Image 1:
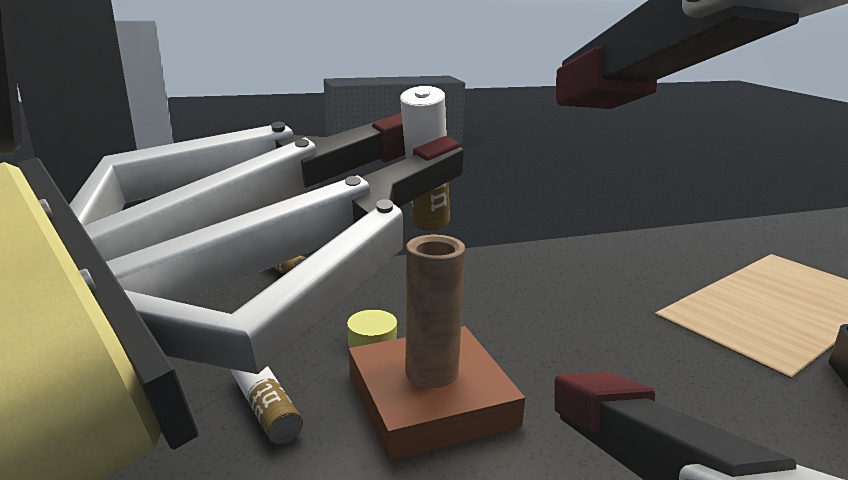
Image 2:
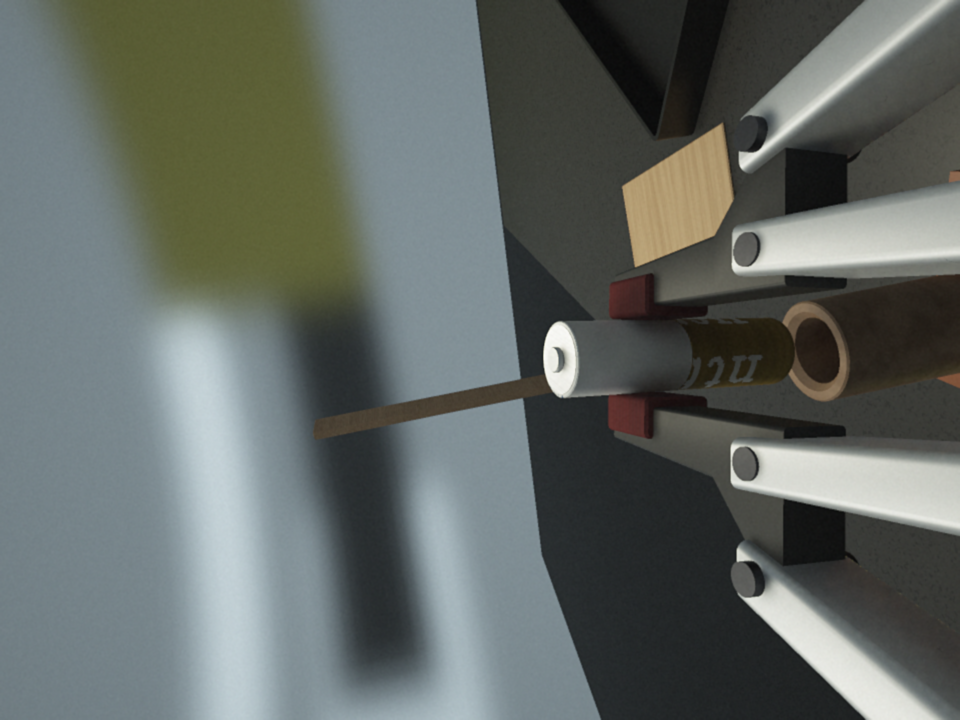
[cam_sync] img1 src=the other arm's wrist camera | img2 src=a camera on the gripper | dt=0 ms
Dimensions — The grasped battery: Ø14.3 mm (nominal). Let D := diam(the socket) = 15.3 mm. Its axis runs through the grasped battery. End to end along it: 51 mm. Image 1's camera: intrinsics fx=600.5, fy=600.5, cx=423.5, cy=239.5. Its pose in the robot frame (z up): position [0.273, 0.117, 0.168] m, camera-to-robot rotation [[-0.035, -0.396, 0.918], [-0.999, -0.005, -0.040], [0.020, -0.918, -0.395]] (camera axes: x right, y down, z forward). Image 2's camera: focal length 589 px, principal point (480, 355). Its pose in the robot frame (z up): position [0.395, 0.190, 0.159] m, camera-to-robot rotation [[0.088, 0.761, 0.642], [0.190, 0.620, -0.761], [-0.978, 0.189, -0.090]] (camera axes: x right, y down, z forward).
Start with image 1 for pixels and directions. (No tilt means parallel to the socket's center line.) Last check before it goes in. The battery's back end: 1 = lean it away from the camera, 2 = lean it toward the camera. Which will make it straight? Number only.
1

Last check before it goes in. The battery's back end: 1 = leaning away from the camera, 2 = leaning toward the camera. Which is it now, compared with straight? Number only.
2

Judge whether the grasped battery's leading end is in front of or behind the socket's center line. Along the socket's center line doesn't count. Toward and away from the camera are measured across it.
In front

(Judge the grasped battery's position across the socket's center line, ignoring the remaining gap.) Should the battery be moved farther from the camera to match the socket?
Yes

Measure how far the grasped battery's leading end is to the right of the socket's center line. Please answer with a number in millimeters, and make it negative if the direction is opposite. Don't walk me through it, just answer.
-2.2
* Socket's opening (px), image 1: (435, 245)
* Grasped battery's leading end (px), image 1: (430, 219)
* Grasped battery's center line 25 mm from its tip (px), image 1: (426, 162)
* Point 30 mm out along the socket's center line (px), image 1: (438, 171)
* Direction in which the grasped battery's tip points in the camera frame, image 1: [0.06, 0.78, 0.63]
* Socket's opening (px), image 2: (810, 351)
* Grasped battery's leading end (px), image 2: (768, 350)
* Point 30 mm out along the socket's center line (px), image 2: (684, 377)
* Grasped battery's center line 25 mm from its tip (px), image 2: (671, 355)
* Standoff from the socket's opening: 12.9 mm
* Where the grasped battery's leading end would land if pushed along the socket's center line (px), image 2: (824, 339)
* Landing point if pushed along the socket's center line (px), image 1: (430, 251)

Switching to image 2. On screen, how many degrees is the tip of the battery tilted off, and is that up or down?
7°, down

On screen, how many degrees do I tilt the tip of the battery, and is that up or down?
7°, up

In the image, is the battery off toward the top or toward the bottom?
Top

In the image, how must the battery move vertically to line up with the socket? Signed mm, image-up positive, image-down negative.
-2.0 mm
